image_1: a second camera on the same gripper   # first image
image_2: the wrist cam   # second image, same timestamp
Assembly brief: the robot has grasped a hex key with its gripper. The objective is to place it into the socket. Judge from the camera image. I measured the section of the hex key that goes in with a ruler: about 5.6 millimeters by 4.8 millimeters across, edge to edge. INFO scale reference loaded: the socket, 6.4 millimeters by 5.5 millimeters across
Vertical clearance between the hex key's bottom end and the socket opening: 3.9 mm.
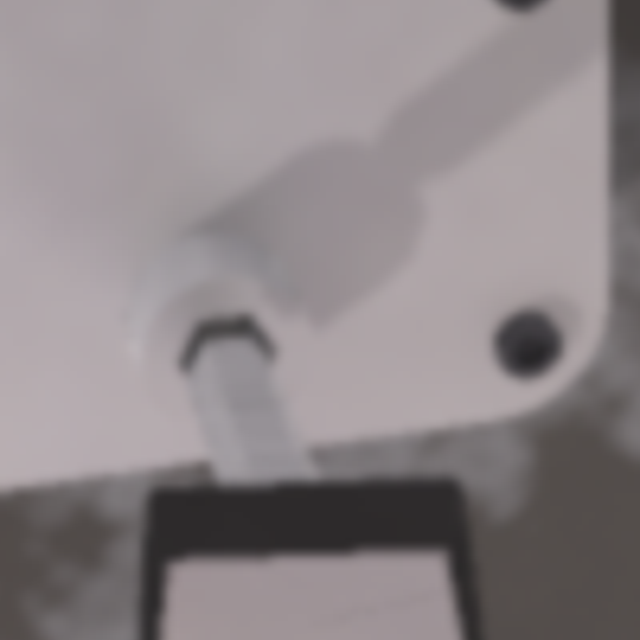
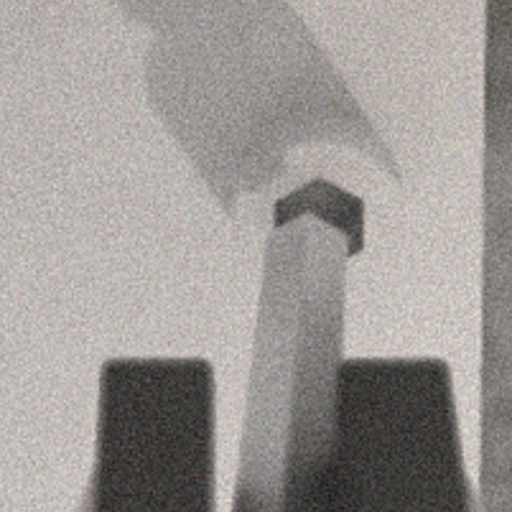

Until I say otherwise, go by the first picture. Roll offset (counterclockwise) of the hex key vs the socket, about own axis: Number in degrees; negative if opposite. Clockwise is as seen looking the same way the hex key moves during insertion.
-1

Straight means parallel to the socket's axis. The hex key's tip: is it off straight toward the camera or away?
Away, by 4°.

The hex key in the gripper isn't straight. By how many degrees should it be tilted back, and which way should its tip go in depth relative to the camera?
4°, tip toward the camera

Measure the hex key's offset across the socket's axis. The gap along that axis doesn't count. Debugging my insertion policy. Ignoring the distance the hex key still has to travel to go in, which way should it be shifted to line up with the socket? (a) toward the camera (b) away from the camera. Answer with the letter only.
b
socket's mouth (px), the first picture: x=228, y=357
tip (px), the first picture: x=229, y=374
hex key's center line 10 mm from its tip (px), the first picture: x=255, y=444
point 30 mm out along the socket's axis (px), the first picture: x=317, y=615
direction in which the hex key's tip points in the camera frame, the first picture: [-0.15, -0.45, 0.88]
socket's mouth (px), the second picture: x=319, y=226
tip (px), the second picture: x=307, y=254
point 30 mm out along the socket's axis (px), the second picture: x=342, y=410
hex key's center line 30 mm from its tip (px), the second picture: x=290, y=451
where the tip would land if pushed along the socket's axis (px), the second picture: x=305, y=233
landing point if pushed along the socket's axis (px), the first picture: x=219, y=345
